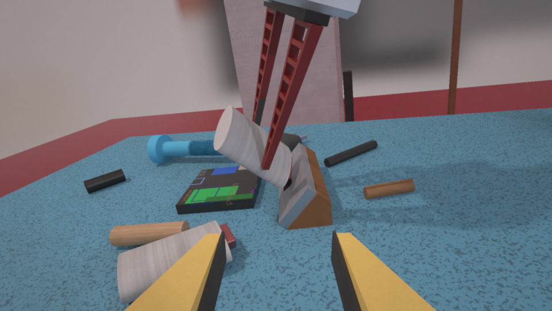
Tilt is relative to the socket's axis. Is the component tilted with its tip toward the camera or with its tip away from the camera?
It's tilted 21° with its tip away from the camera.
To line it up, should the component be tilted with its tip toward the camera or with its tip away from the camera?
Tilt it 21° with its tip toward the camera.
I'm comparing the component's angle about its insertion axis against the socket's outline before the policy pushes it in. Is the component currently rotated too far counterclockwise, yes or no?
No.
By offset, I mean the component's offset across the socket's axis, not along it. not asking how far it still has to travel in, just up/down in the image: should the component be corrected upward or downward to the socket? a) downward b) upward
a
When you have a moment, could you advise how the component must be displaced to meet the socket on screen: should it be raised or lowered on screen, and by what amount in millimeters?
Lowered, 9 mm
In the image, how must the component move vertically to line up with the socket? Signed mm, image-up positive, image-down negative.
-9 mm
